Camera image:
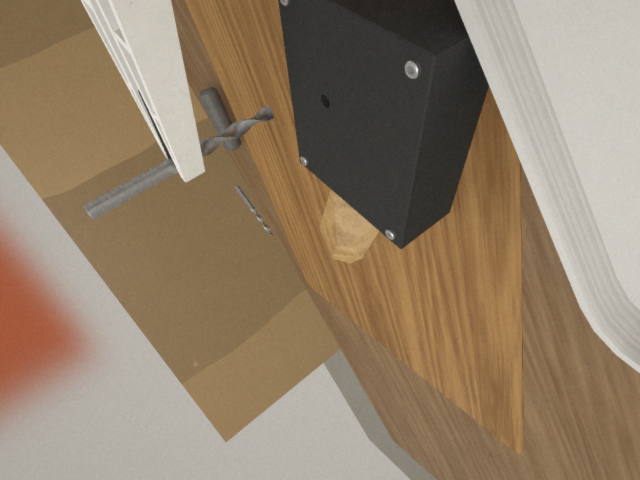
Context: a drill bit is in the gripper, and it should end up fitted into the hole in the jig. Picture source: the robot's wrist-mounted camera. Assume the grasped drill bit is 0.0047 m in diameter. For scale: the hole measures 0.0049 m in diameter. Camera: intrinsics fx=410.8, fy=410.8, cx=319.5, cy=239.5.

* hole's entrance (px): (325, 101)
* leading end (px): (270, 111)
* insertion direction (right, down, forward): [0.78, -0.54, 0.33]
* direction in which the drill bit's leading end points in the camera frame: [0.77, -0.55, 0.32]
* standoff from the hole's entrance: 20.7 mm
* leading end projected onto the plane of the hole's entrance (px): (319, 85)
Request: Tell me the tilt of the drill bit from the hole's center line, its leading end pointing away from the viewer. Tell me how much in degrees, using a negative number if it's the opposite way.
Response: -0.3
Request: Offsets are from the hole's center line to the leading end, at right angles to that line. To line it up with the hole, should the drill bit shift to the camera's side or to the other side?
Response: the other side
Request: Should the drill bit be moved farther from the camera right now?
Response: Yes
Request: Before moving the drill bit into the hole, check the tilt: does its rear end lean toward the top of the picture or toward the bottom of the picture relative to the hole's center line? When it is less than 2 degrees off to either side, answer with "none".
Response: none
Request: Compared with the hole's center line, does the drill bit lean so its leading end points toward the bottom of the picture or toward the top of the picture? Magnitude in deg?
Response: 0.9 degrees up
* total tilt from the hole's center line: 0.9 degrees
